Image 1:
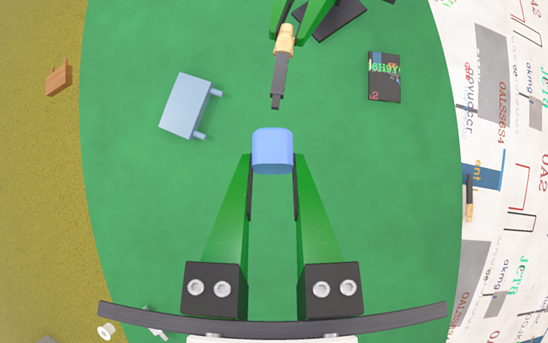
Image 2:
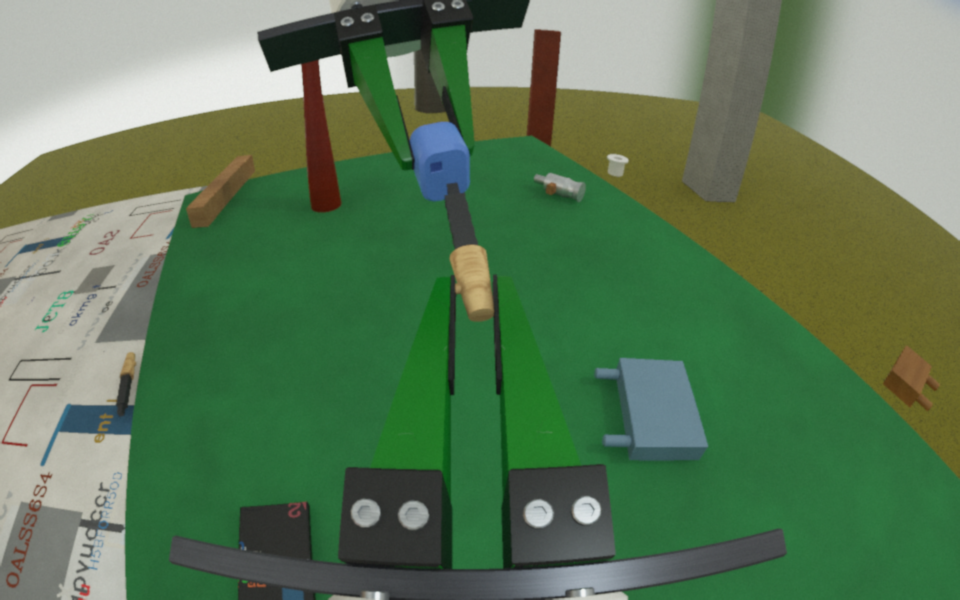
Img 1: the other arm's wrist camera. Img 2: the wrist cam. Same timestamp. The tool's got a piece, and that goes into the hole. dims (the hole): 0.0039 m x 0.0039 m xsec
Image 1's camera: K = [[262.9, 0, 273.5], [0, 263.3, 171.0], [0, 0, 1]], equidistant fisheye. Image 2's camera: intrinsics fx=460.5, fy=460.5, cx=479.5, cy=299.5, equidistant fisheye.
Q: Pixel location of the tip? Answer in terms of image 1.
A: (274, 108)
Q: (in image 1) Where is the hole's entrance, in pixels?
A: (279, 132)
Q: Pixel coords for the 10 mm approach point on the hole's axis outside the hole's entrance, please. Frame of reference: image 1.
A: (279, 112)
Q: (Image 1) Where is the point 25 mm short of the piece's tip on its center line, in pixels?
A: (281, 63)
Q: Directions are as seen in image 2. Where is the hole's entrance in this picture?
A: (436, 167)
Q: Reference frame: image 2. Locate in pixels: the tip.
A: (452, 187)
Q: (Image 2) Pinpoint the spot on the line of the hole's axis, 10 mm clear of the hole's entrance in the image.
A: (444, 185)
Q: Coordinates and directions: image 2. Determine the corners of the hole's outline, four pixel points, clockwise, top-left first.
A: (430, 163), (441, 161), (442, 170), (431, 172)
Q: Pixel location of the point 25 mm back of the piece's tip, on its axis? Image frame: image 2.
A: (464, 241)
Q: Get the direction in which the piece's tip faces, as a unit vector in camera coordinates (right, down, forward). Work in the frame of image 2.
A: [-0.18, -0.79, 0.59]
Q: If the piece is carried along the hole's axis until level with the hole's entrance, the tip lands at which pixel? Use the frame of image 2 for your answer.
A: (442, 165)
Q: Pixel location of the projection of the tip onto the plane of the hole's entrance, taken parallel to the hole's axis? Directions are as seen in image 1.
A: (274, 132)
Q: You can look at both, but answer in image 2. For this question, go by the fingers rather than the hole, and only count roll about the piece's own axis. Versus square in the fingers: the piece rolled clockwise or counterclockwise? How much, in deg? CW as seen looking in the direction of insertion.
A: Unclear from this view: somewhere between 11 deg clockwise and 19 deg counterclockwise. A closer look or another angle would help.
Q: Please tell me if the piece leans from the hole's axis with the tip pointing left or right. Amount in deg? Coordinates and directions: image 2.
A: 7 deg right
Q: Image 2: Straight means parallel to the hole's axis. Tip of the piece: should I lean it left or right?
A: Left.
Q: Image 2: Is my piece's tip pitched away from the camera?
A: Yes.
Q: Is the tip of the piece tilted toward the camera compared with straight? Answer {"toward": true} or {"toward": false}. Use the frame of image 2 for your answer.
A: {"toward": false}
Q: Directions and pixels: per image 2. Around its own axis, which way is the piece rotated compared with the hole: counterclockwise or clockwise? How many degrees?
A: Can't tell exactly from this view: probably between 6 deg clockwise and 24 deg counterclockwise. A closer look or another angle would help.
